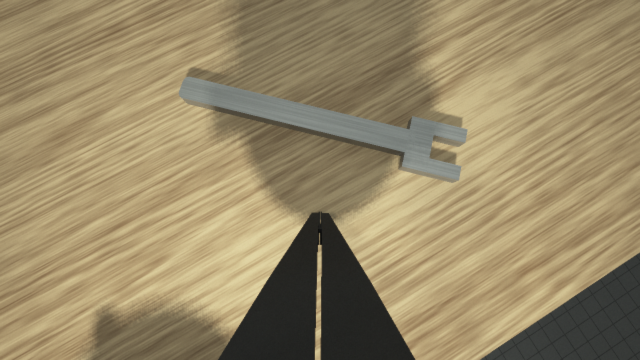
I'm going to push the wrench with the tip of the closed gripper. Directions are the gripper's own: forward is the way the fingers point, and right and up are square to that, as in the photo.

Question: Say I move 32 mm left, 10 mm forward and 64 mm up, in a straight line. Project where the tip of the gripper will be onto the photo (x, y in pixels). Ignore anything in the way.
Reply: (261, 104)

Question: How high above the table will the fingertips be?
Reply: 31 mm

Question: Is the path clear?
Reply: Yes.

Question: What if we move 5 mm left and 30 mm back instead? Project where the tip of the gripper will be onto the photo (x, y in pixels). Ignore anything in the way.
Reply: (309, 249)

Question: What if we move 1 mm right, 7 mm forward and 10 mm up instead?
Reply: (322, 197)

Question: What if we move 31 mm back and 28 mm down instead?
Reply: (318, 295)

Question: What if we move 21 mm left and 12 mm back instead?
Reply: (281, 229)
